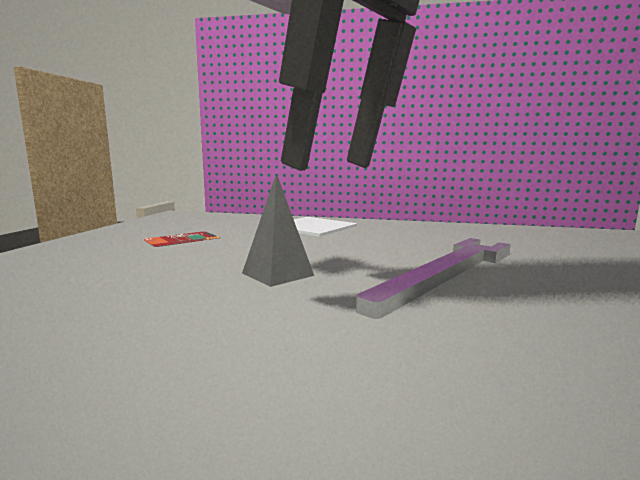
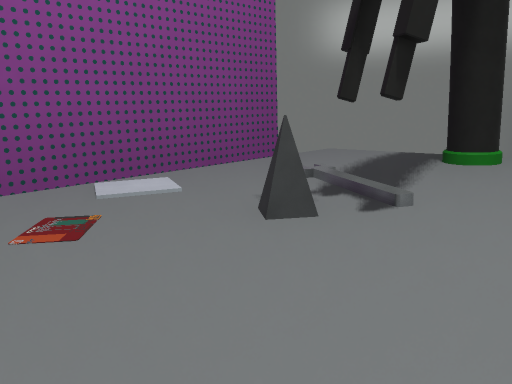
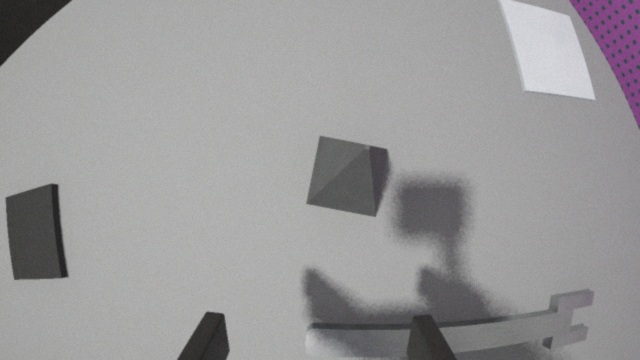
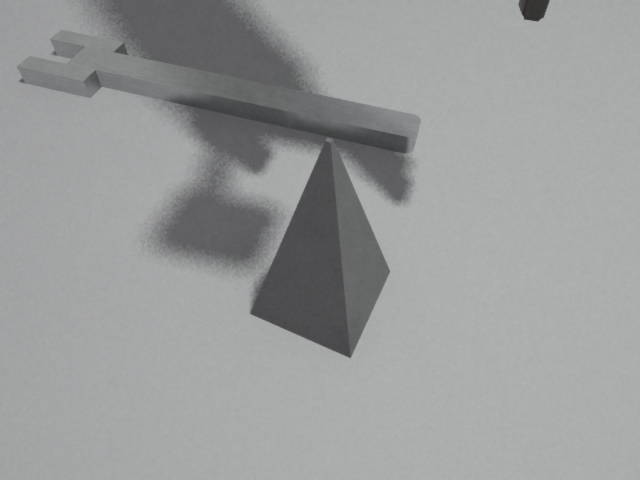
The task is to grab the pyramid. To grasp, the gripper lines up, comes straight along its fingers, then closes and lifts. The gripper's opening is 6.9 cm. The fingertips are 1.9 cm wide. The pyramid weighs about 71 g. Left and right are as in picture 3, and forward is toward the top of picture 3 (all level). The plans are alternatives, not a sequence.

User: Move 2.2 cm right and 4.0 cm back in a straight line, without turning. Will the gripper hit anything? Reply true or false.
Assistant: false

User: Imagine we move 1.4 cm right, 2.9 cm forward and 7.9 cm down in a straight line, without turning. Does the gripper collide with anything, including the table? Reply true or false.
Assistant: false

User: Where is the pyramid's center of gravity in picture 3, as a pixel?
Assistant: [351, 170]

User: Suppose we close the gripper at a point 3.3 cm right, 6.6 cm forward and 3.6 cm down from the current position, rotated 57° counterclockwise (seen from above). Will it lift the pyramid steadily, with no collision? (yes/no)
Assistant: no

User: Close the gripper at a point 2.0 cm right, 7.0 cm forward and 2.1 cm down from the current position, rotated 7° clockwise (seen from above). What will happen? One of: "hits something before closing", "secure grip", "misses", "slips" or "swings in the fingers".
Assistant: secure grip

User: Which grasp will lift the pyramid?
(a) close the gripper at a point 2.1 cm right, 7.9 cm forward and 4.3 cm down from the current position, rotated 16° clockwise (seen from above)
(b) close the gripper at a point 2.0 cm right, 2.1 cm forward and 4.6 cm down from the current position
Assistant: (a)

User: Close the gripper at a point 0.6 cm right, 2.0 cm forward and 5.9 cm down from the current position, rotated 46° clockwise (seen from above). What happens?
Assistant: The fingers miss it, and close on air.
